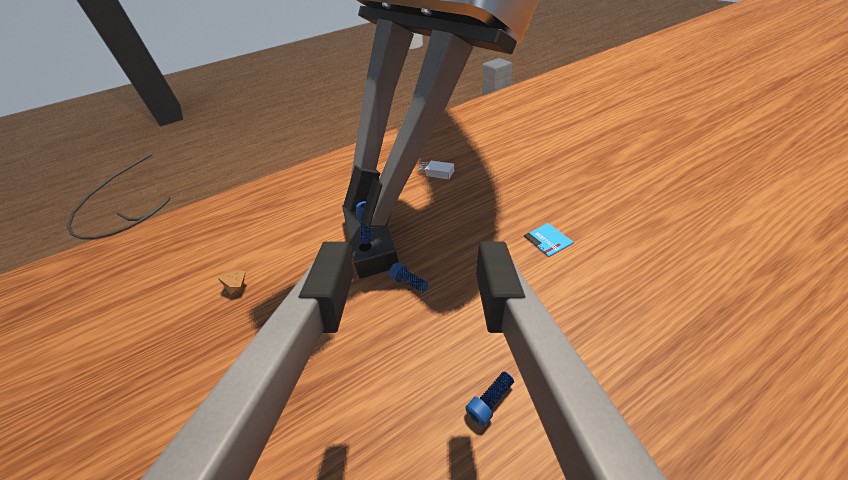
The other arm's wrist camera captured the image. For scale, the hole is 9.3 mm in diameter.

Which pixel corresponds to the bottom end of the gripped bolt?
(366, 240)
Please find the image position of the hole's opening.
(365, 246)
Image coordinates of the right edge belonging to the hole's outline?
(371, 244)
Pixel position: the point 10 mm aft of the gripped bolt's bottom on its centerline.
(366, 228)
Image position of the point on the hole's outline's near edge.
(366, 250)
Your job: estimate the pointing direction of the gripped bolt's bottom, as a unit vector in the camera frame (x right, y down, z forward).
[-0.08, 0.81, 0.58]
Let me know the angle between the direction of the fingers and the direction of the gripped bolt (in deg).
20
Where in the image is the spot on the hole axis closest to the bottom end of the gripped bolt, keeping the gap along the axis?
(362, 238)
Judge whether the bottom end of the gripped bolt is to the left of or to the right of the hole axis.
right
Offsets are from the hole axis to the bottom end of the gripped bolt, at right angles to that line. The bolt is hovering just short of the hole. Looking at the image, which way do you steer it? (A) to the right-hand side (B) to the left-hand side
B
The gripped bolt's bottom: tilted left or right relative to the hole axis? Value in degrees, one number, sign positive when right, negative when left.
-12
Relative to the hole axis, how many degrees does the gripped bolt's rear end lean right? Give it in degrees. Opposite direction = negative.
12
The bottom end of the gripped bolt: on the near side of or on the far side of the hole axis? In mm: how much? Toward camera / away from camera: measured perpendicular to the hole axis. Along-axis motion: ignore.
2.9 mm to the near side
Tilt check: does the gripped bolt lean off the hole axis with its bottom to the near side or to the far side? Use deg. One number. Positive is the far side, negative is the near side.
-5
